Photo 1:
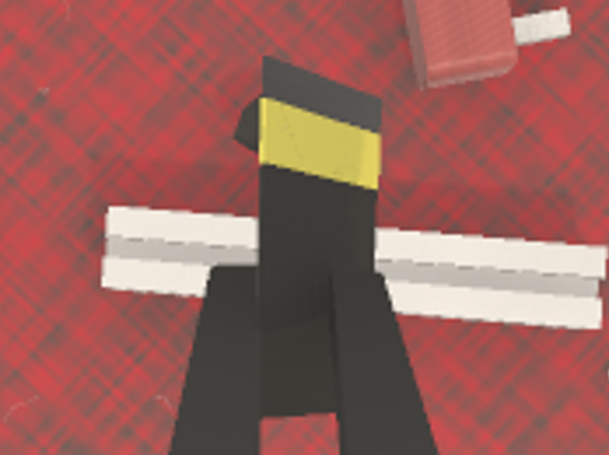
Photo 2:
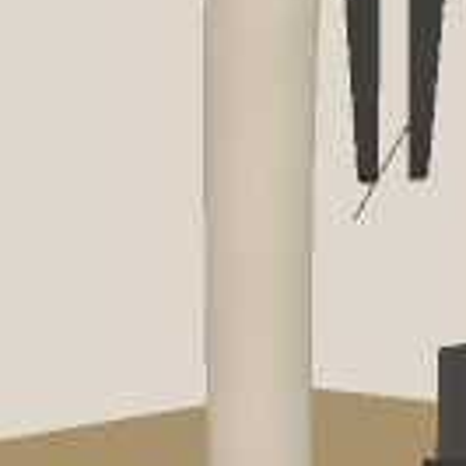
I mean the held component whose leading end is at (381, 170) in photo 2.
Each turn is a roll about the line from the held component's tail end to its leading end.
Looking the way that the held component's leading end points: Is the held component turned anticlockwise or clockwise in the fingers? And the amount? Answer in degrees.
Anticlockwise, 29.9°
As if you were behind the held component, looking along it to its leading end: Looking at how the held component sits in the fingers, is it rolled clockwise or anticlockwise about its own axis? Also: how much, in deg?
Anticlockwise, 29.9°
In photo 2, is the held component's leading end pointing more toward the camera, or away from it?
Toward
